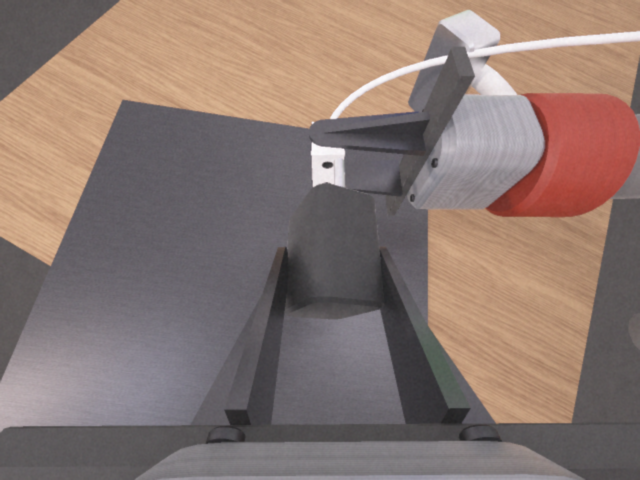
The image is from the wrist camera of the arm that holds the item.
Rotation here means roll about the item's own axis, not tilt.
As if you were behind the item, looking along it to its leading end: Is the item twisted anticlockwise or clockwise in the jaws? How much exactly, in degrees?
24 degrees clockwise
